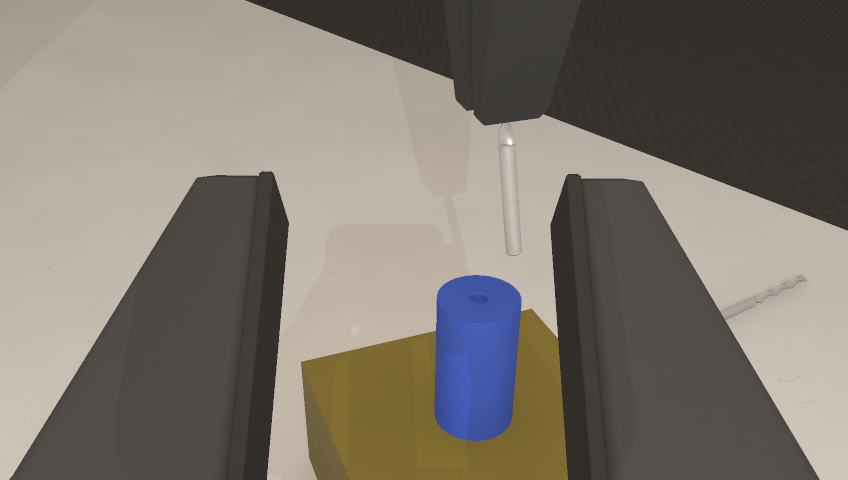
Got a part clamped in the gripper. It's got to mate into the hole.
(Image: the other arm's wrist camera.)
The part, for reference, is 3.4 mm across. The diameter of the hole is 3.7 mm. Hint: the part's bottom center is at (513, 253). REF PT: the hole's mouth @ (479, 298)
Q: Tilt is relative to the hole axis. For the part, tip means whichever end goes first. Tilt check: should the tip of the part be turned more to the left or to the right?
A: left
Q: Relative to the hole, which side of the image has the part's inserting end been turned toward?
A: Right
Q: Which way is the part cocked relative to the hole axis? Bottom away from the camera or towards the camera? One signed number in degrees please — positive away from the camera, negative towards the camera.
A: -12
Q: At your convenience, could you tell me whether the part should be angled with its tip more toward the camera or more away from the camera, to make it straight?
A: Away
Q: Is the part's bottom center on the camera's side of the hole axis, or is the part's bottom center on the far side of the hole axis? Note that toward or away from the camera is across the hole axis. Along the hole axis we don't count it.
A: Far side
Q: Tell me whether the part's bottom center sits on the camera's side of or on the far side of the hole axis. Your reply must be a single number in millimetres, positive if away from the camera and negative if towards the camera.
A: 4.0
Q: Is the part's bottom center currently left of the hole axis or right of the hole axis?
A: Right
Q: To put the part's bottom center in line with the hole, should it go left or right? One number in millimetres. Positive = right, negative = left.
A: -6.7
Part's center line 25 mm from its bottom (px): (506, 136)
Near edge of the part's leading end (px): (513, 256)
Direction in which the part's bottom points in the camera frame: [0.10, 0.95, 0.31]
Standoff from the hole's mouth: 9.0 mm
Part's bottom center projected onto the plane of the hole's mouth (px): (511, 289)
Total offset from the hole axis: 7.8 mm
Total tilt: 14°
